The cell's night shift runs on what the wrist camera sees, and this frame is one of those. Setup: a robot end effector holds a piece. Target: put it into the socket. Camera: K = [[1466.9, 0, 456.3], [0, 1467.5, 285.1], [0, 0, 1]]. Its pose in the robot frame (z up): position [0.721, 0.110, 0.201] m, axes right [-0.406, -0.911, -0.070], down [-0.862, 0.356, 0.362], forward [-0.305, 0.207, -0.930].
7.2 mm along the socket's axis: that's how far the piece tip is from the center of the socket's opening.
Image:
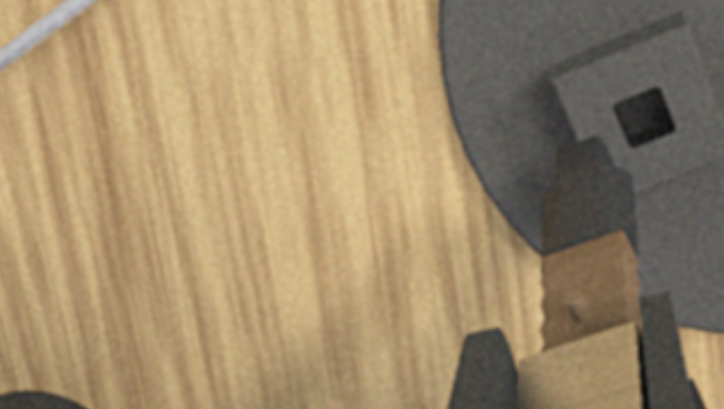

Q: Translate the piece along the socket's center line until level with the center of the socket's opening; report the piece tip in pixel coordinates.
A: (585,145)
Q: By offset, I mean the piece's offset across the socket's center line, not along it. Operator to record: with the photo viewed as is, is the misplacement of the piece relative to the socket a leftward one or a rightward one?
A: Leftward
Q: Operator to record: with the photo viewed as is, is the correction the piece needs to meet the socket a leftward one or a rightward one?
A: Rightward
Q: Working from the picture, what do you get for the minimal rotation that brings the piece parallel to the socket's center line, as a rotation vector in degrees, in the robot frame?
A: [6, 16, 0]
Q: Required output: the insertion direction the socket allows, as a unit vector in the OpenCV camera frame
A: [0.07, -0.36, 0.93]
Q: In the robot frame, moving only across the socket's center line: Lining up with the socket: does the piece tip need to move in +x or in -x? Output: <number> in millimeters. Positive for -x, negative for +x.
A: -1
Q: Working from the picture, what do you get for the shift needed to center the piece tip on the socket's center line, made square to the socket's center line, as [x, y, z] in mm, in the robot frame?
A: [0.5, -8.6, 0.0]
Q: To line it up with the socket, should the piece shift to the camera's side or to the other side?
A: the camera's side
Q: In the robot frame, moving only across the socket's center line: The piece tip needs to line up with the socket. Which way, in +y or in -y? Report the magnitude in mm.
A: -y, 9 mm
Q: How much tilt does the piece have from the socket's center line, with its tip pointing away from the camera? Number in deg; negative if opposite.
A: -17
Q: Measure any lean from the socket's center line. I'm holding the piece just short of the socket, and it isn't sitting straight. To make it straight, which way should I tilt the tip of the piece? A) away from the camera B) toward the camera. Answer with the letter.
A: A
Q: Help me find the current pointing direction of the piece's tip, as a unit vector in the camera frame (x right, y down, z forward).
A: [0.05, -0.62, 0.78]
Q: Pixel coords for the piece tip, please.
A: (586,161)
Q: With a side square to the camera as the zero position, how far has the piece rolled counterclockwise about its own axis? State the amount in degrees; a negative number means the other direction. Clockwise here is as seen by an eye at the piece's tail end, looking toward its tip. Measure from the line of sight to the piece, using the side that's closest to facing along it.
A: 21
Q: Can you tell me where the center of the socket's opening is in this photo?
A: (644,117)
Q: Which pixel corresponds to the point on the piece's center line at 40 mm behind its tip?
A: (593,368)
